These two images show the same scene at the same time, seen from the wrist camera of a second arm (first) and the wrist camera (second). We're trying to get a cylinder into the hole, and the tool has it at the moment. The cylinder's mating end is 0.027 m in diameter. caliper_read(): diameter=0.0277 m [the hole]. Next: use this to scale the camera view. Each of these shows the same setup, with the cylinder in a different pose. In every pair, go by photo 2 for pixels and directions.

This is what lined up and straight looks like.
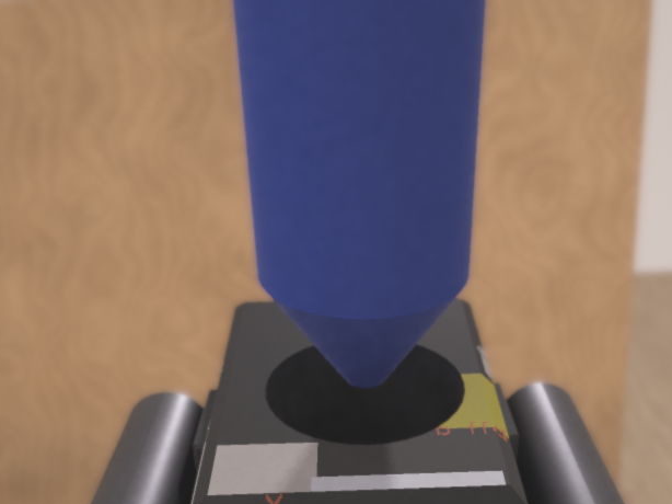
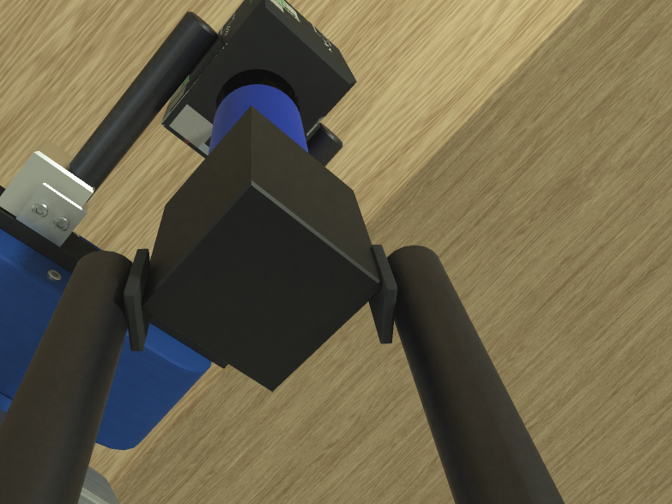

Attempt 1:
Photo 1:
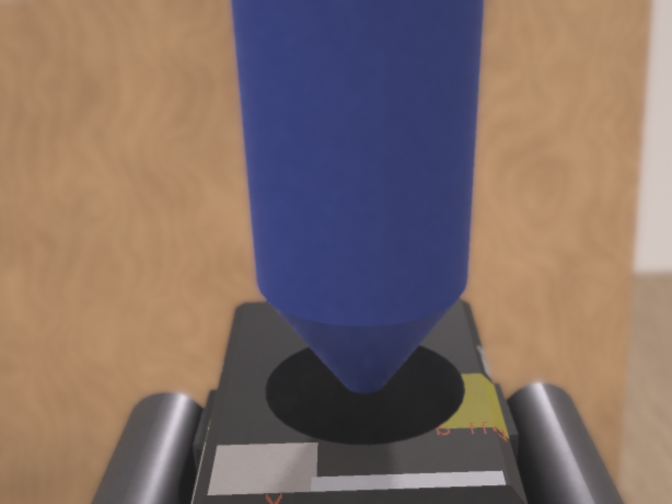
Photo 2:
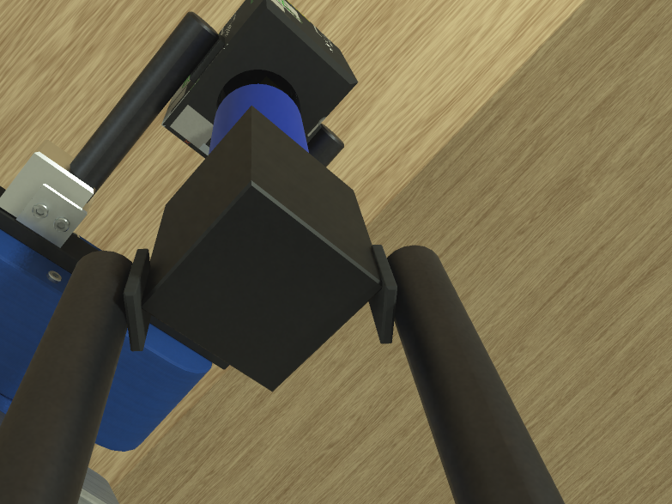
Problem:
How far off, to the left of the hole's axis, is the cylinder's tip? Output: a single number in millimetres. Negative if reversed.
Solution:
0
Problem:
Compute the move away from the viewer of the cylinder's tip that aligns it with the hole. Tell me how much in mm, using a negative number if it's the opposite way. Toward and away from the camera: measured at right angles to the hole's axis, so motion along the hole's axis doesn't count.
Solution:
0
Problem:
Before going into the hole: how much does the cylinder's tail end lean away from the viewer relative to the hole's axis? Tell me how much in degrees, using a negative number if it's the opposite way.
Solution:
0
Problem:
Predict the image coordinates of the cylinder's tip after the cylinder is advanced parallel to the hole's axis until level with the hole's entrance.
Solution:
(258, 112)

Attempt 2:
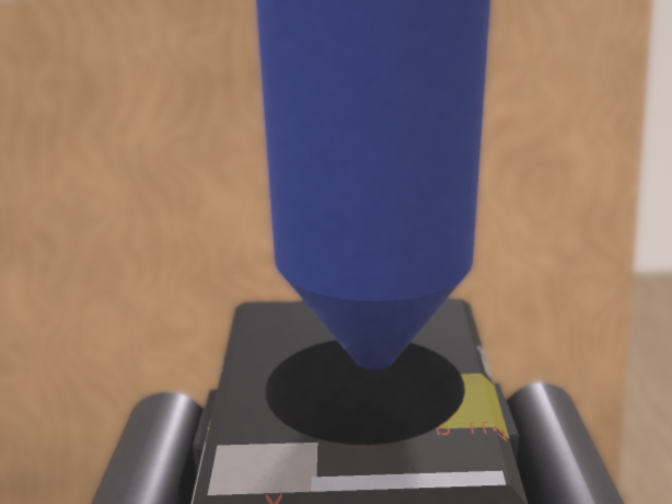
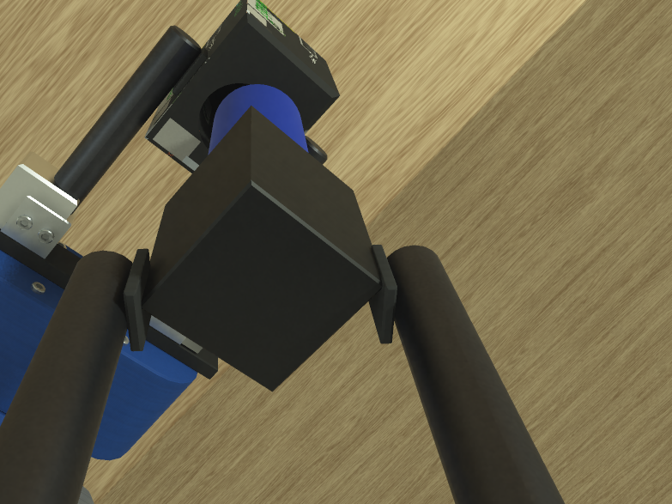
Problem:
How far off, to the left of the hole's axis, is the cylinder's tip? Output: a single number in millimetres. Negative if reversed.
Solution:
-5
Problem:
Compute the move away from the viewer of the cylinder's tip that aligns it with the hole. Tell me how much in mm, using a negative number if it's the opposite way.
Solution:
5
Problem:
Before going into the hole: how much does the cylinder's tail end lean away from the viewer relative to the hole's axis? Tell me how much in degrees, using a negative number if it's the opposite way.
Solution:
0
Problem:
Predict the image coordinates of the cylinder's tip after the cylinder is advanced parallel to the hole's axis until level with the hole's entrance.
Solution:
(257, 112)
